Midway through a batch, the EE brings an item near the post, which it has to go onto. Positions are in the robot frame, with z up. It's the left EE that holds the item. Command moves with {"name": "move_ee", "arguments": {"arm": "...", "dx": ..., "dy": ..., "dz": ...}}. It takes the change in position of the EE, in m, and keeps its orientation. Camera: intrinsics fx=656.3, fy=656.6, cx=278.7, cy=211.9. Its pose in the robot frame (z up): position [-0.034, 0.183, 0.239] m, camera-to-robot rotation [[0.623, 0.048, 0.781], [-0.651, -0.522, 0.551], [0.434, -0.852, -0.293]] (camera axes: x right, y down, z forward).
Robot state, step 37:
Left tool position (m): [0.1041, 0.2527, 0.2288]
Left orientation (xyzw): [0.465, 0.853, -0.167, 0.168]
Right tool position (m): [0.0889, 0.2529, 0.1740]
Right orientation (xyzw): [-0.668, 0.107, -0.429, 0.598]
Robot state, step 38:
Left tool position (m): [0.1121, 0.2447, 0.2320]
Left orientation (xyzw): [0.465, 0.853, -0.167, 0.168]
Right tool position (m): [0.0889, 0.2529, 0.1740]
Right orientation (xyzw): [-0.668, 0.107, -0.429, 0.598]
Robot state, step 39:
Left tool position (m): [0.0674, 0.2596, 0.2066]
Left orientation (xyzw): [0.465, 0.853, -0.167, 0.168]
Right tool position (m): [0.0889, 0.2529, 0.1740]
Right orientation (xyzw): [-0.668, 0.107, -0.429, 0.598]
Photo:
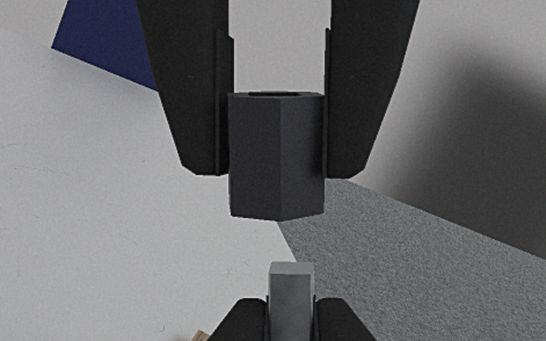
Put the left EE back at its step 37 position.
{"name": "move_ee", "arguments": {"arm": "left", "dx": 0.0367, "dy": -0.0069, "dz": 0.0222}}

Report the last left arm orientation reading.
[0.465, 0.853, -0.167, 0.168]

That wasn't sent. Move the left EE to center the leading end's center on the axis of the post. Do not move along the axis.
{"name": "move_ee", "arguments": {"arm": "left", "dx": 0.0089, "dy": 0.0034, "dz": 0.0005}}

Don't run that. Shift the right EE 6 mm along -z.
{"name": "move_ee", "arguments": {"arm": "right", "dx": 0.0000, "dy": 0.0000, "dz": -0.0060}}
